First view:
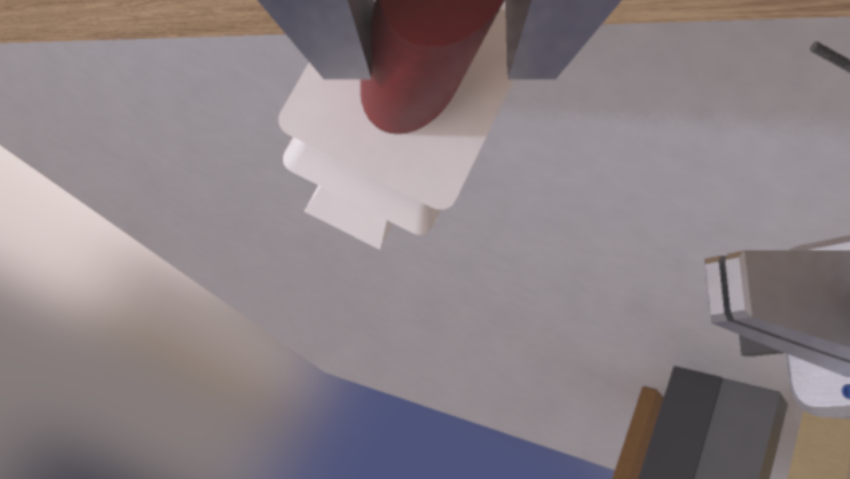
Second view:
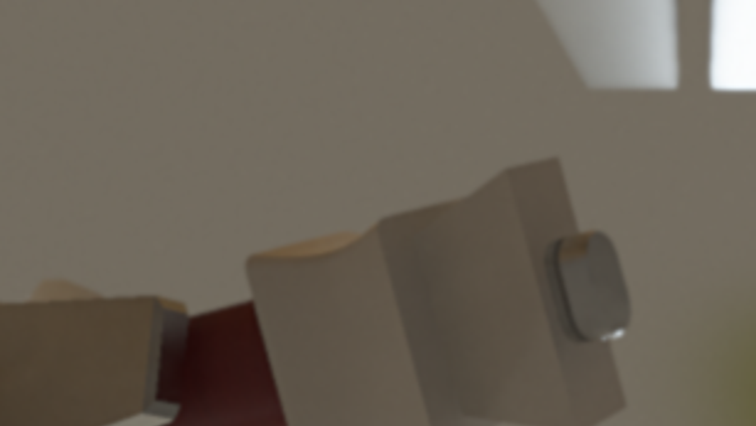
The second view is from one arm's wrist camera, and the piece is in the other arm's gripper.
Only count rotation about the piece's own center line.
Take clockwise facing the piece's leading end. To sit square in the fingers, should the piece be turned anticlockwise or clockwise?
clockwise
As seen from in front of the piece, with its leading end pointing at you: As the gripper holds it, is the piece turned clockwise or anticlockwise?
anticlockwise
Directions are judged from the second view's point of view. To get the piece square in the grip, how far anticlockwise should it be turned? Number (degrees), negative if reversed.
-26
